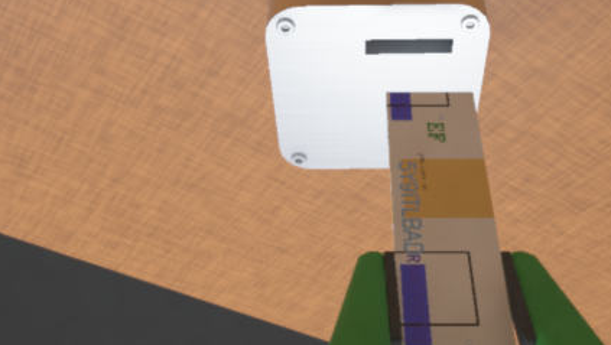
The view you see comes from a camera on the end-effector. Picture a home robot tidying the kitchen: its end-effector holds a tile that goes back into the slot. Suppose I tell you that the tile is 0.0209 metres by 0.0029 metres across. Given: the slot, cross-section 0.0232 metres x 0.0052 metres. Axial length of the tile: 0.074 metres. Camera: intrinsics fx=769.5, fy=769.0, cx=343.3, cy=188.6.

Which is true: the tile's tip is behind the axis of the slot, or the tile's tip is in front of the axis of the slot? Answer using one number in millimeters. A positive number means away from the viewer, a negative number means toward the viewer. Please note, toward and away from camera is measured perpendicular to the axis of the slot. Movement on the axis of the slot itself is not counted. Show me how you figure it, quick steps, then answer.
Tip at (428, 95), slot at (408, 46)
Gap along the axis ≈ 21.2 mm
Pushed straight in, it lands at (423, 38)
Its miss has a component of 6.6 px toward the viewer
Scale that way ≈ 2.98 px/mm
Offset = 6.6 / 2.98 = 2.2 mm
Final answer: -2.2
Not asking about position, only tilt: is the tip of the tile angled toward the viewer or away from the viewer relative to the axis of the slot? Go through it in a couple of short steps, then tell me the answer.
Tip at (428, 95)
50 mm back along its center line: (447, 263)
If it were straight, that would be at (446, 270)
The difference has a component of 6.0 px toward the viewer
At about 2.75 px/mm, that's 6.0 / 2.75 = 2.2 mm
Its back end leans asin(2.2 / 50) = 3° that way, so its tip points away from the viewer
Final answer: away
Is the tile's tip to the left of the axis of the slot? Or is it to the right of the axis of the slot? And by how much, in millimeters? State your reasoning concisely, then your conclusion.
Tip at (428, 95), slot at (408, 46)
Gap along the axis ≈ 21.2 mm
Pushed straight in, it lands at (423, 38)
Its miss has a component of 15.1 px to the right
Scale that way ≈ 3.87 px/mm
Offset = 15.1 / 3.87 = 3.9 mm
Final answer: right, 3.9 mm
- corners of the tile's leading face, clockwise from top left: (385, 91), (473, 91), (471, 100), (385, 100)
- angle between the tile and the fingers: 17°
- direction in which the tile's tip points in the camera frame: [0.00, -0.75, 0.66]
